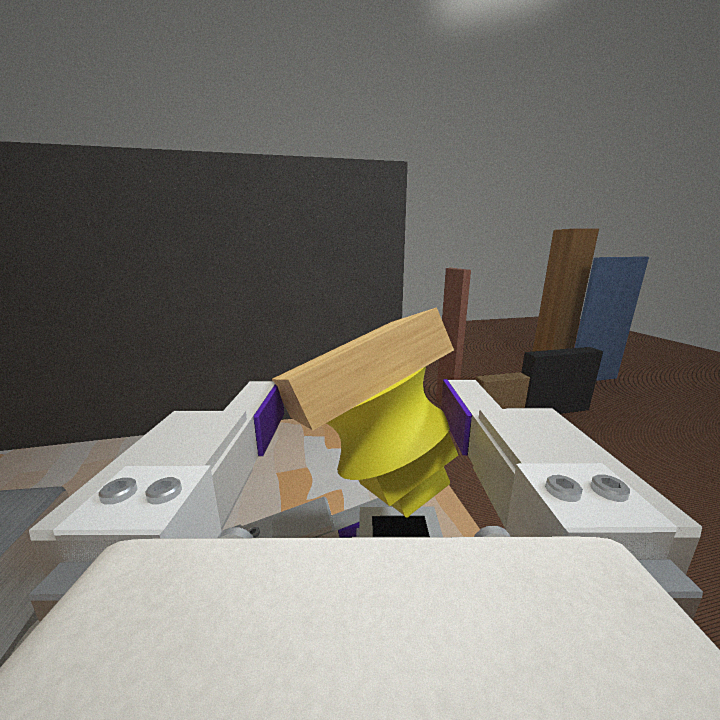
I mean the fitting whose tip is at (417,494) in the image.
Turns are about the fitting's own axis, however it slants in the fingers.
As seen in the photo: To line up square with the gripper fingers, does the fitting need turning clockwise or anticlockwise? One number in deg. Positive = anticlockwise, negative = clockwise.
-26
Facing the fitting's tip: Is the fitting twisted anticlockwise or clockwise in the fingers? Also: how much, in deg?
26° clockwise
